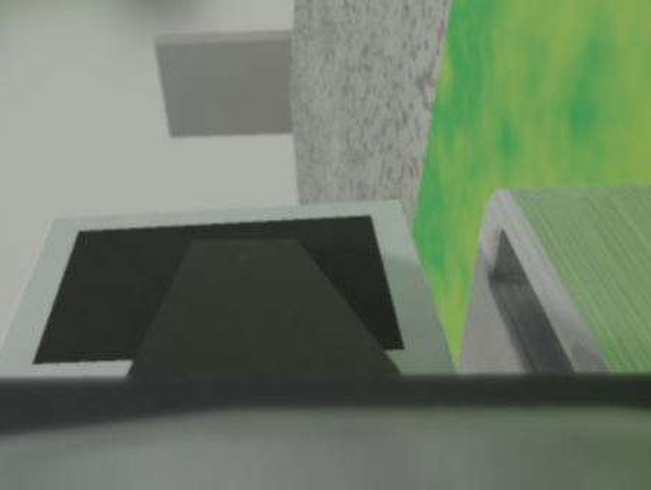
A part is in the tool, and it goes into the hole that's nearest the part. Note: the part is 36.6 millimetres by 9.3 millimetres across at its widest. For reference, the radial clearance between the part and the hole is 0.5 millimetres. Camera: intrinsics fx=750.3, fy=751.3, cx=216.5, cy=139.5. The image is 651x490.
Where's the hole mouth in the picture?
(539, 354)

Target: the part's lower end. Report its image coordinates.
(423, 300)

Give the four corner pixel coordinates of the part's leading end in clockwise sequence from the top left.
(400, 195), (460, 379), (455, 439), (398, 246)

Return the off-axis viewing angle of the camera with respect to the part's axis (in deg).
80.0°

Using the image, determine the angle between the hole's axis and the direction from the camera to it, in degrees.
70.0°

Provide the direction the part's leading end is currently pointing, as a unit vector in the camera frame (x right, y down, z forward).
[1.00, -0.06, -0.08]

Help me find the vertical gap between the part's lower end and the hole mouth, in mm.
11.6 mm

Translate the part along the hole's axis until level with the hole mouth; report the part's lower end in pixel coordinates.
(512, 298)

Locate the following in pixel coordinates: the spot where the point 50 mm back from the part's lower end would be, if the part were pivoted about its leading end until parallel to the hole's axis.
(48, 309)

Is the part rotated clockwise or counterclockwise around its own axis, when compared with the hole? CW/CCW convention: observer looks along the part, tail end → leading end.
Counterclockwise

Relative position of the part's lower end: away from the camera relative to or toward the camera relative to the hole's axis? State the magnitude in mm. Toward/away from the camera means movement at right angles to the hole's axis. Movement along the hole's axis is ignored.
Away, 7.1 mm

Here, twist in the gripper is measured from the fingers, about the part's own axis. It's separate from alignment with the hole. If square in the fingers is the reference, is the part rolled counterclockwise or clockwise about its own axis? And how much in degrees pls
Counterclockwise, 1.2°

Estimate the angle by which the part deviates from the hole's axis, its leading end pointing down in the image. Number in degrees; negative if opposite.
-1.2

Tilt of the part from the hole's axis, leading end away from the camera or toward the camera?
Toward

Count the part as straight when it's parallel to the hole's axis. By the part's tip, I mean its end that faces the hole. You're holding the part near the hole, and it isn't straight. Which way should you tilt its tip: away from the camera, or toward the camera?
away
